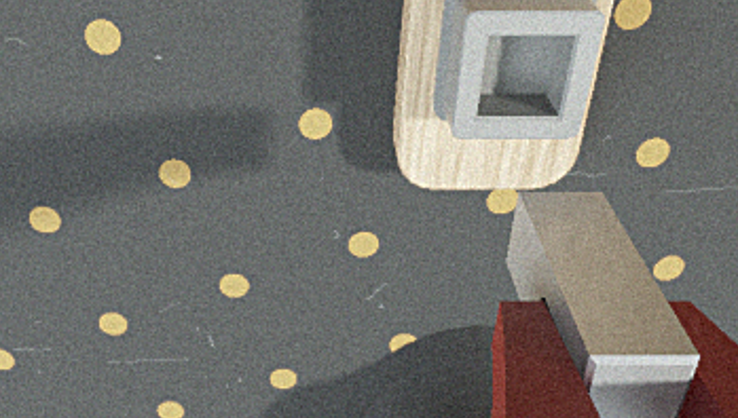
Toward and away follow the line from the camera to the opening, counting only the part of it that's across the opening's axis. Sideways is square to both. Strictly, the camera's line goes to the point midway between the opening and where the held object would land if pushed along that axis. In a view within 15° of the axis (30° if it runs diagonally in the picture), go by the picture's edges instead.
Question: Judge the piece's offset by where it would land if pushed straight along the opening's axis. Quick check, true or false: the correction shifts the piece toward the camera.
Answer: True

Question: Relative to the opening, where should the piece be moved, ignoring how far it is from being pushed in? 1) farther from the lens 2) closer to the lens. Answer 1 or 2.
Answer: 2

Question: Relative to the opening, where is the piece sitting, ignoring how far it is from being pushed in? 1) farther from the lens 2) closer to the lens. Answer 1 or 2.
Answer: 1

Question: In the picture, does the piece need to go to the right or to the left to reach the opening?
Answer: It needs to go to the right.

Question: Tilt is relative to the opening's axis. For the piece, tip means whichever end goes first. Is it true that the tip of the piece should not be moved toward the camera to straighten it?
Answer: No
